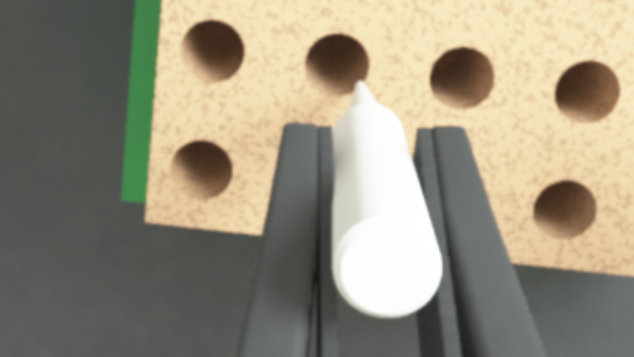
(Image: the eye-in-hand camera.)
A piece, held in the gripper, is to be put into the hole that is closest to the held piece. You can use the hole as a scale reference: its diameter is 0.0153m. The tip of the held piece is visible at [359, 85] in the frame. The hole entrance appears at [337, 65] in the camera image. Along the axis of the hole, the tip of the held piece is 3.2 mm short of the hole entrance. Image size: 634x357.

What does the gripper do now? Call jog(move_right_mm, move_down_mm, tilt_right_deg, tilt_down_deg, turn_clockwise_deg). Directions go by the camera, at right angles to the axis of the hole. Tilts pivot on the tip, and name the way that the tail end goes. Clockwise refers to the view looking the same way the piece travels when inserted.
jog(-5.2, -4.0, 2, 1, 0)
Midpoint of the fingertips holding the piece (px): [370, 165]
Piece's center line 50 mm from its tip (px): [368, 141]
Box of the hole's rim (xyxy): [304, 32, 369, 96]
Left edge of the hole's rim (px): [304, 64]
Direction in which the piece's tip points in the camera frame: [0.07, -0.20, 0.98]
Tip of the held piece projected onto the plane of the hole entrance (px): [359, 82]
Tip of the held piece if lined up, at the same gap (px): [337, 67]
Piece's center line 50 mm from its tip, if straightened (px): [378, 148]
